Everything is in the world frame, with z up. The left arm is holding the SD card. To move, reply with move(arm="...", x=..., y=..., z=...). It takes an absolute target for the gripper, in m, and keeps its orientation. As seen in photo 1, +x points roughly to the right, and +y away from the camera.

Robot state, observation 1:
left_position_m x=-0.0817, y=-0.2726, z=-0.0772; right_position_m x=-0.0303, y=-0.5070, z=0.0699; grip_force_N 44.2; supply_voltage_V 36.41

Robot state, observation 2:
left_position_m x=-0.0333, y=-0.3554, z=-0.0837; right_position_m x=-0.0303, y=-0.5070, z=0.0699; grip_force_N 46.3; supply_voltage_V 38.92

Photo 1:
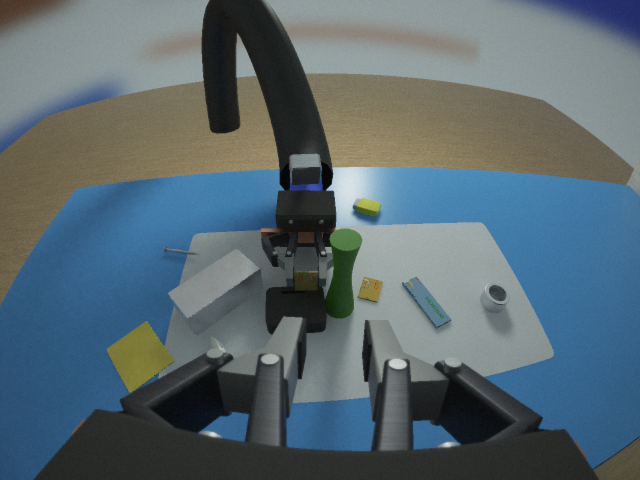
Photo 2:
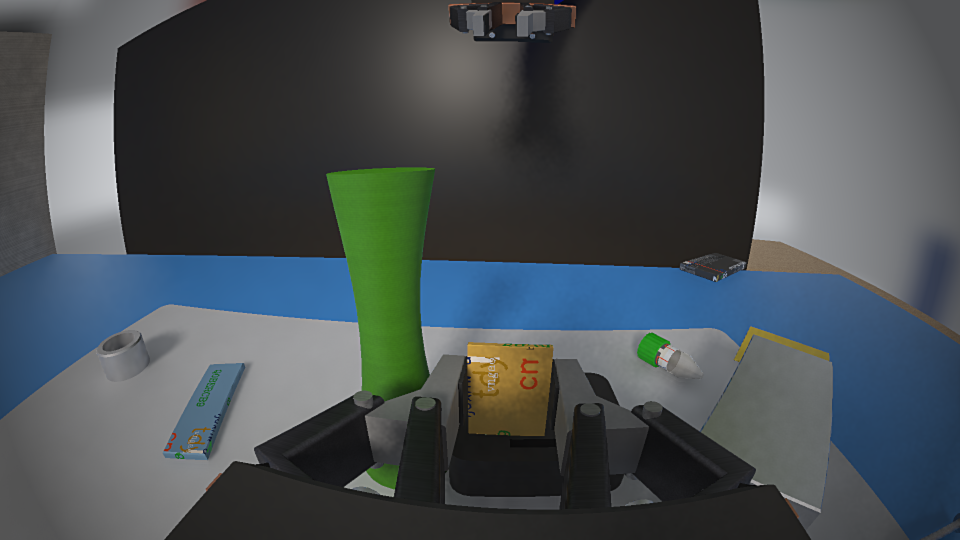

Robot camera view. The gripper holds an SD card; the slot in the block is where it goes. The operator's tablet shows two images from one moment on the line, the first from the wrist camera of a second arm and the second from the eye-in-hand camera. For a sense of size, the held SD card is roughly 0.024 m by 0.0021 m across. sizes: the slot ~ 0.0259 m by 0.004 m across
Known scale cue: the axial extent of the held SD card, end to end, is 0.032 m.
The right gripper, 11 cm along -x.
move(arm="right", x=-0.1403, y=-0.5070, z=0.0699)
